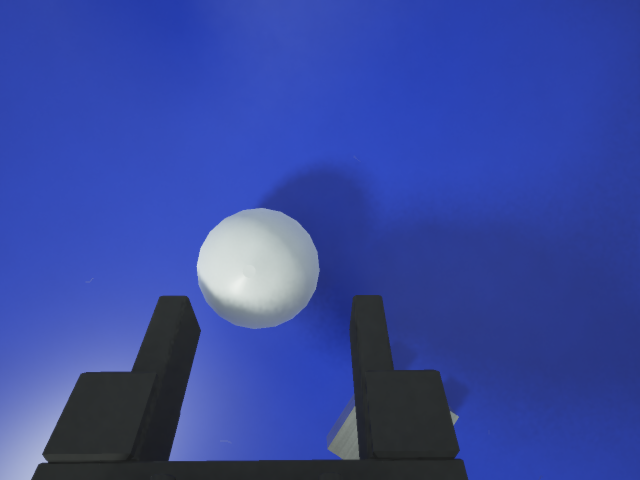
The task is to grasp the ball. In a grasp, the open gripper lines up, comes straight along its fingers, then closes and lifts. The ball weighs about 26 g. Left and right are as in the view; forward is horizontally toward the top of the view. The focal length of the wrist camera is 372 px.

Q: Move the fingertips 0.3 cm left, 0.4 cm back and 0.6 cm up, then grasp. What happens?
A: The fingers miss it, and close on air.
